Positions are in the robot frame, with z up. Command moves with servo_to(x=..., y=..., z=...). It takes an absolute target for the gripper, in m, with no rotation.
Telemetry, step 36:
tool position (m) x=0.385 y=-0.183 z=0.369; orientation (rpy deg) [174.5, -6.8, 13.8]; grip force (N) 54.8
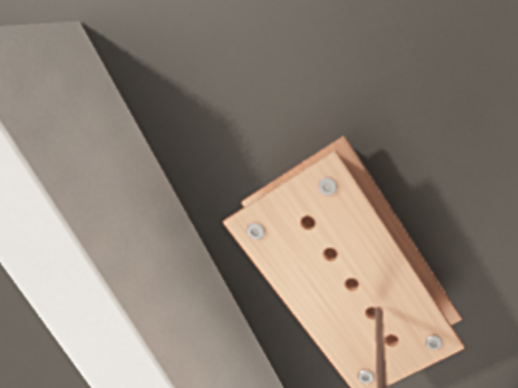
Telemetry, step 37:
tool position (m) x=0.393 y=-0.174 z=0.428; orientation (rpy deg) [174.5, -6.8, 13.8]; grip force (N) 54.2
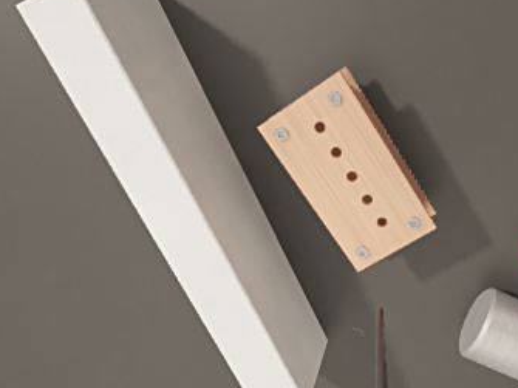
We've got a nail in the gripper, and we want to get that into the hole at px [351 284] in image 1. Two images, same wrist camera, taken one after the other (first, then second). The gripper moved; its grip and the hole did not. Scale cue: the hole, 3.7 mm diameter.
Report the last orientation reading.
[174.5, -6.8, 13.8]
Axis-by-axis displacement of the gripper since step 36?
x=0.008 y=0.009 z=0.059
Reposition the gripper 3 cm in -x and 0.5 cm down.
servo_to(x=0.363, y=-0.174, z=0.423)
